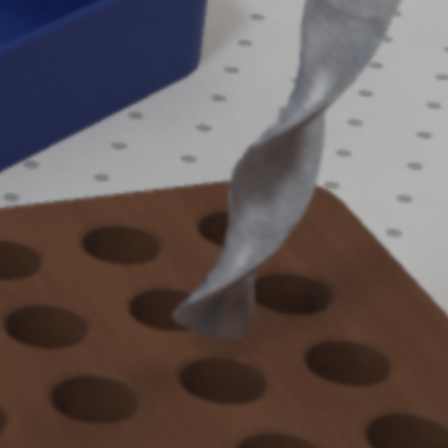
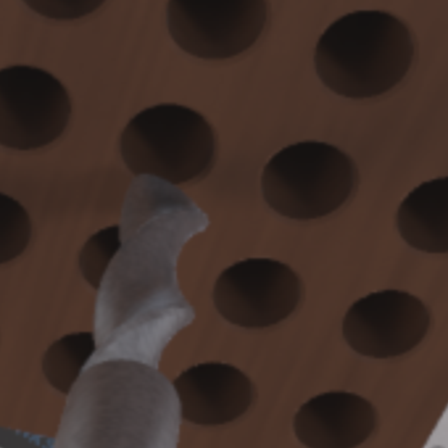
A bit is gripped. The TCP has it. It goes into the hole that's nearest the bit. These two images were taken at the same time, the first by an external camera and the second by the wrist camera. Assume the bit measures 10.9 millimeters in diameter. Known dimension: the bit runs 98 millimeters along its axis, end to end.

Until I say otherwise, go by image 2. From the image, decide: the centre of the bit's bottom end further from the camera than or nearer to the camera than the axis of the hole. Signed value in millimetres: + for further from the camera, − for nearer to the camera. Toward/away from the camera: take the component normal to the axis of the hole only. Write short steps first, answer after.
Image 2: leading end at (167, 203), hole at (167, 148)
Image 1: leading end at (209, 324), hole at (223, 377)
Let g be the gap along the axis, d the offset away from image 2's camera, and s the offset to the right in image 2
s ≈ -0.3 mm
In image 2 it looks 6.9 mm out along the axis: 0.53 g + 0.85 d = 6.9
In image 1 it looks 7.0 mm out along the axis: 0.84 g + 0.36 d - 0.4 s = 7.0
Solving: g = 6.4 mm, d = 4.1 mm
=> +4.1

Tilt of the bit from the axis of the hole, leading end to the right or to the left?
right

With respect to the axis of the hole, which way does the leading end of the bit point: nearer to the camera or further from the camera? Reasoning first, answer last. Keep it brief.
If it were straight, the bit would be seen about 34° from end-on
It's seen about 21° from end-on
Its tail end leans 34 - 21 = 13° nearer to the camera, so its leading end points further from the camera
=> further
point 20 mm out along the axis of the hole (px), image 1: (239, 252)
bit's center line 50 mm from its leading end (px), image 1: (341, 27)
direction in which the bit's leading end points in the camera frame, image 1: [-0.26, 0.75, 0.61]
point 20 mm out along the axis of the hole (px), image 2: (172, 239)
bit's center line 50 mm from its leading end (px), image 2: (128, 385)
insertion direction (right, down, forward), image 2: [0.01, -0.64, 0.77]
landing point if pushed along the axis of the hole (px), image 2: (166, 175)
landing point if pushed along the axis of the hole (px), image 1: (204, 363)
